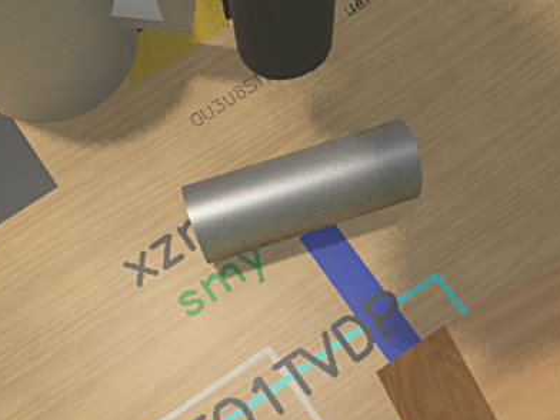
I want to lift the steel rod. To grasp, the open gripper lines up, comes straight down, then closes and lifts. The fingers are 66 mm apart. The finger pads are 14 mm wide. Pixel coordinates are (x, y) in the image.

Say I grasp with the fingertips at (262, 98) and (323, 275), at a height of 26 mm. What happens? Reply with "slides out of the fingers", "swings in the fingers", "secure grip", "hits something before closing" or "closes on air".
slides out of the fingers
